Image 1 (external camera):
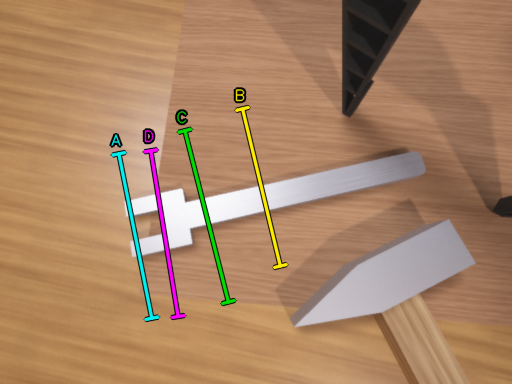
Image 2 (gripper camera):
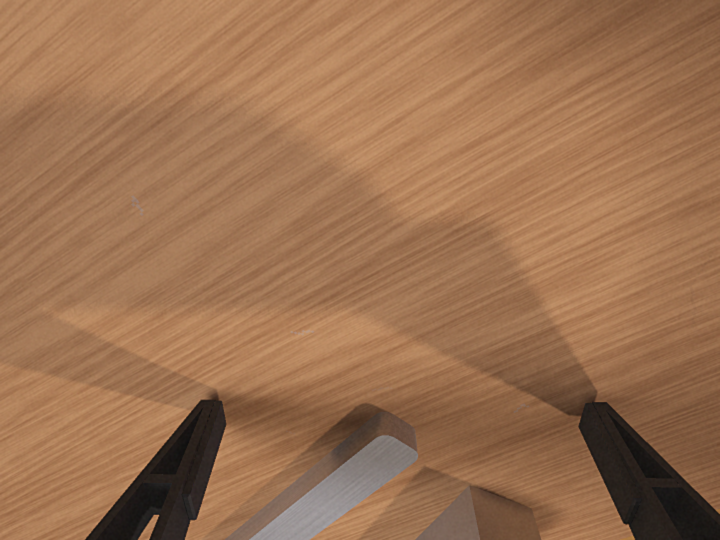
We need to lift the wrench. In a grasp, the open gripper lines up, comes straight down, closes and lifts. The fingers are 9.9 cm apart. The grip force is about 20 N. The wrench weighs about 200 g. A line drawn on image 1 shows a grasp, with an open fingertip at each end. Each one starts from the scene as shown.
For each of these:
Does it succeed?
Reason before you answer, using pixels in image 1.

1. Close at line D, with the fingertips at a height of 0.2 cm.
Open fingertips: (150, 150) and (178, 316)
Way in: clear.
The fingers overlap it by 0.6 cm from their tips.
Width at the pads: 3.1 cm
Once gripped, the pads press on it head-on.
Weight: about 200 g
Center of mass: (265, 199), 6.1 cm horizontally from the middle of where it's gripped
The pads can hold that.
Answer: Yes.

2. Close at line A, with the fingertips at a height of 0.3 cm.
Open fingertips: (118, 153) and (151, 318)
Way in: clear.
The fingers overlap it by 0.6 cm from their tips.
Width at the pads: 3.1 cm
Once gripped, the pads press on it head-on.
Weight: about 200 g
Center of mass: (265, 199), 7.8 cm horizontally from the middle of where it's gripped
The pads can hold that.
Answer: Yes.
